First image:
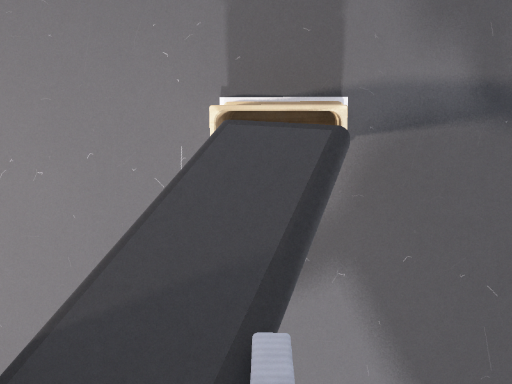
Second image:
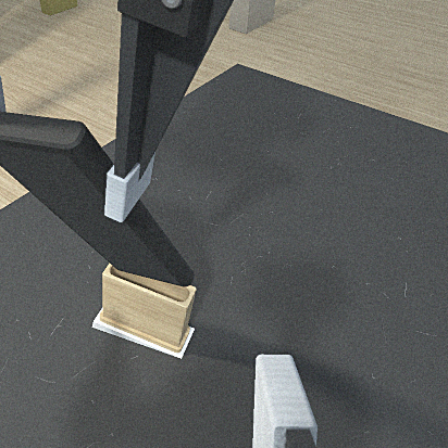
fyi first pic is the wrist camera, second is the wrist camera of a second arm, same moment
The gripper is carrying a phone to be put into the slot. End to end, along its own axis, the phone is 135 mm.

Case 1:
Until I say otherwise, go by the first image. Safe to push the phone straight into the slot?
Not yet. Tilt the phone's back end 14 degrees right and 24 degrees up in the image, pivoting on its tip. Shift the phone 0.30 cm left and 0.28 cm up in the image. Then push it straight in.
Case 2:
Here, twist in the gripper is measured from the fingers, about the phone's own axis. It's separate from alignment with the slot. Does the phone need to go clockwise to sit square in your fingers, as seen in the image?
Yes
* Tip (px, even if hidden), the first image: [283, 134]
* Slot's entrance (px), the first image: [277, 125]
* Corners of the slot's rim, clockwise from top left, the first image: [215, 110], [341, 110], [341, 140], [215, 139]
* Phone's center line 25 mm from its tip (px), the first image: [261, 168]
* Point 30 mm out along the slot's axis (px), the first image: [272, 128]
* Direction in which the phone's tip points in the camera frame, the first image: [0.33, -0.55, 0.77]
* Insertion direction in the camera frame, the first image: [0.09, -0.17, 0.98]
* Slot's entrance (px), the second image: [149, 280]
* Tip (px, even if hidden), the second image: [154, 270]
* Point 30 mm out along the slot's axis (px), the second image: [153, 247]
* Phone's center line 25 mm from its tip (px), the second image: [138, 253]
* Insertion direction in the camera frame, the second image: [-0.14, 0.70, 0.70]
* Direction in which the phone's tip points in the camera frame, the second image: [0.25, 0.45, 0.86]
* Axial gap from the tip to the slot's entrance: 1.47 cm
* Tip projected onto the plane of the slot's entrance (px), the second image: [152, 285]
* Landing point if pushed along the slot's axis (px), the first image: [285, 132]
